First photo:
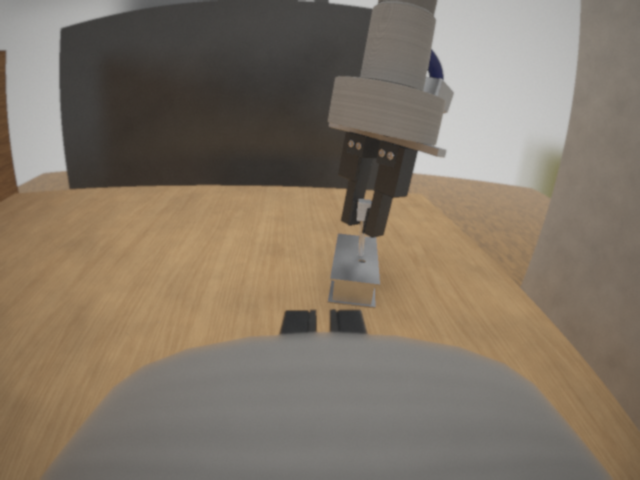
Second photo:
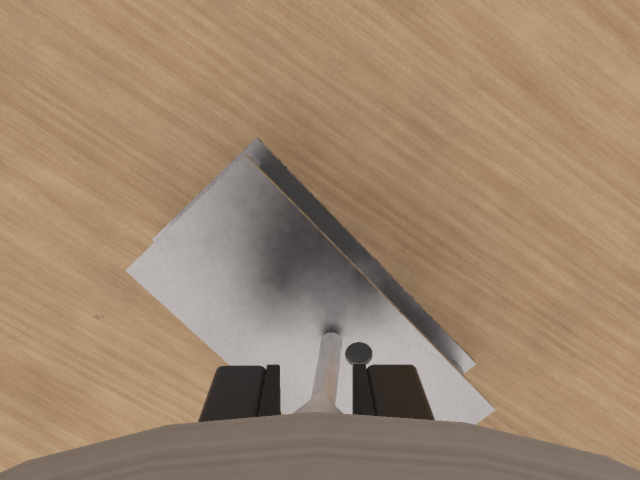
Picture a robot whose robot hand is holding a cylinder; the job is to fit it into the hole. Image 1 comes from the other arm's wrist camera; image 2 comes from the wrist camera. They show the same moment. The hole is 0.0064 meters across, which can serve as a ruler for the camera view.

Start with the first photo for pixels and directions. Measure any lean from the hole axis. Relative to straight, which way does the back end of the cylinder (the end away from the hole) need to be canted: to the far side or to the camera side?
Camera side
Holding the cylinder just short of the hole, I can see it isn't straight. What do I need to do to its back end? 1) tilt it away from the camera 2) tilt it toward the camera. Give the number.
2
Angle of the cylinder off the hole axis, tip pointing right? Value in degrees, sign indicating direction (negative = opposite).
3
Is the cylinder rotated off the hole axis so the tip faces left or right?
right
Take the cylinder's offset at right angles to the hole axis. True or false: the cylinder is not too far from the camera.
False
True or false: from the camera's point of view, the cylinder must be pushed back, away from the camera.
False
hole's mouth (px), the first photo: (362, 261)
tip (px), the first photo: (360, 255)
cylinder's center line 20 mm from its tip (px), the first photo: (362, 233)
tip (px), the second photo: (331, 341)
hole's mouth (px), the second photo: (358, 354)
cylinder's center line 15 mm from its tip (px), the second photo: (326, 375)
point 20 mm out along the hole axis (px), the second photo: (362, 403)
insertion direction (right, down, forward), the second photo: [0.02, -0.32, 0.95]
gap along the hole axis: 2 mm
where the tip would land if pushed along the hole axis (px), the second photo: (331, 337)
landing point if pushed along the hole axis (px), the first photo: (360, 256)
